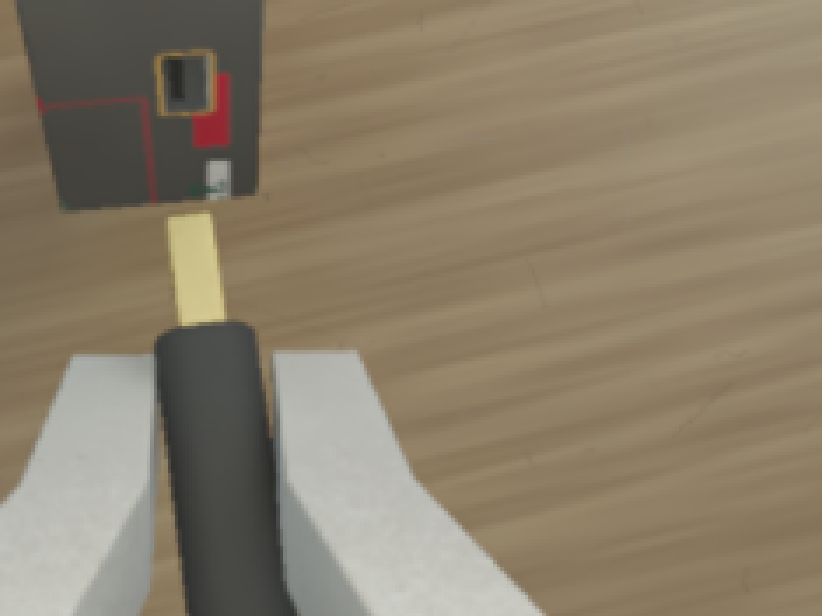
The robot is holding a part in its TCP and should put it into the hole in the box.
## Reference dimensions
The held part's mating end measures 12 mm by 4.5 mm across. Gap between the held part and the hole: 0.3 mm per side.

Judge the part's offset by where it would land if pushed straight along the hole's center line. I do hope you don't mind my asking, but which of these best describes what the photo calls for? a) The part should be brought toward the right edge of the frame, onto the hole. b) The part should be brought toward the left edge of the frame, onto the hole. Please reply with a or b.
a
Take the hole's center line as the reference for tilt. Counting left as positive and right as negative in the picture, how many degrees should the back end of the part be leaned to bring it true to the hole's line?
2°
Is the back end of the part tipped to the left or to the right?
right
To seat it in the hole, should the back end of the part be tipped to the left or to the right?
left
